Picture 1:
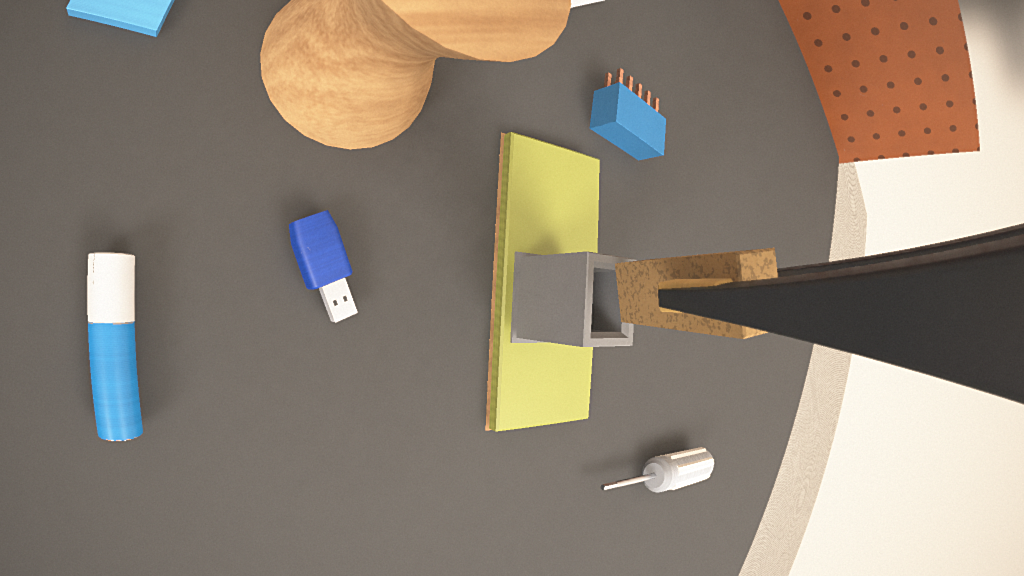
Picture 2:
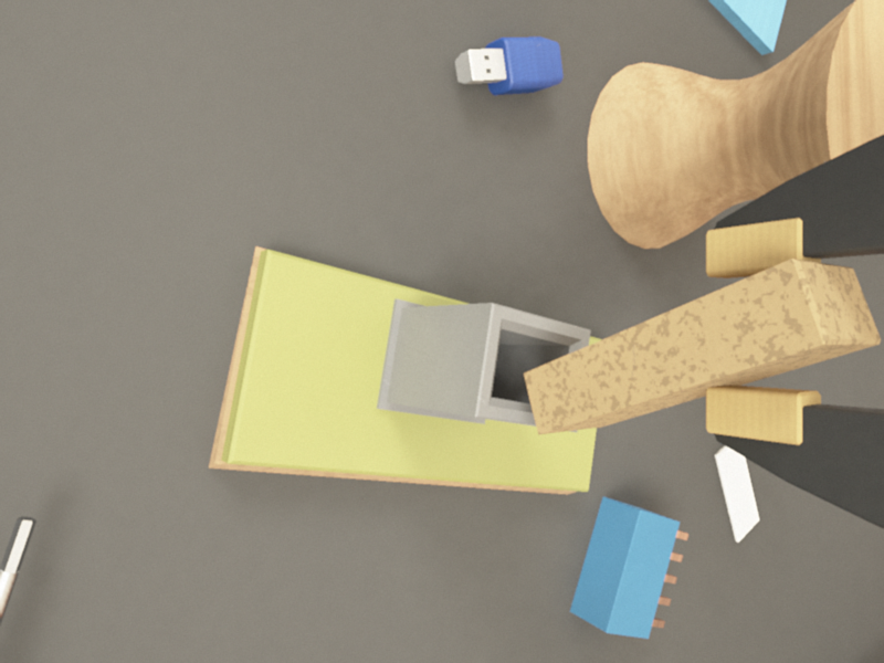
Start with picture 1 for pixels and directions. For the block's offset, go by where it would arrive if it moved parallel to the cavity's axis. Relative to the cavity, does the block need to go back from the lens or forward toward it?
Forward toward the lens, 6.3 mm.
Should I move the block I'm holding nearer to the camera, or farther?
I should move it nearer.
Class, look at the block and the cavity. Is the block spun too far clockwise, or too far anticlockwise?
anticlockwise
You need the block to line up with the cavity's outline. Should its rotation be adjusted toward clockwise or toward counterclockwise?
It should be adjusted toward clockwise.
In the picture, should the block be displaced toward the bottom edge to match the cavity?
Yes
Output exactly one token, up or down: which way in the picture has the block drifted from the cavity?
up
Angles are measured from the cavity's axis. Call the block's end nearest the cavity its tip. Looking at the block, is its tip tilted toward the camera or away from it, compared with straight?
away
